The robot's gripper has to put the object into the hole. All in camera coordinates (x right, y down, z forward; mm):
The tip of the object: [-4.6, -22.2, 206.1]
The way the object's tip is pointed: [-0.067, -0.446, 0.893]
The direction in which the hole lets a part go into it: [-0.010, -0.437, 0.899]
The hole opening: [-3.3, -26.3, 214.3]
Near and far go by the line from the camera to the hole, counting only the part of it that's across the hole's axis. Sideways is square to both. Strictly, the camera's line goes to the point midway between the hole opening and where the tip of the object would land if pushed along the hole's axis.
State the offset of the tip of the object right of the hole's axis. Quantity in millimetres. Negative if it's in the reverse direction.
-1.3

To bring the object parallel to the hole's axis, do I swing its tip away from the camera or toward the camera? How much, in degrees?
0°

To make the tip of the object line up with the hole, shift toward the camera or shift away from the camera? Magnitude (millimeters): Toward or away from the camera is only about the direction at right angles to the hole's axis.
Toward, 0.2 mm

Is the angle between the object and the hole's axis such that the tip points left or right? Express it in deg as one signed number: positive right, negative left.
-3
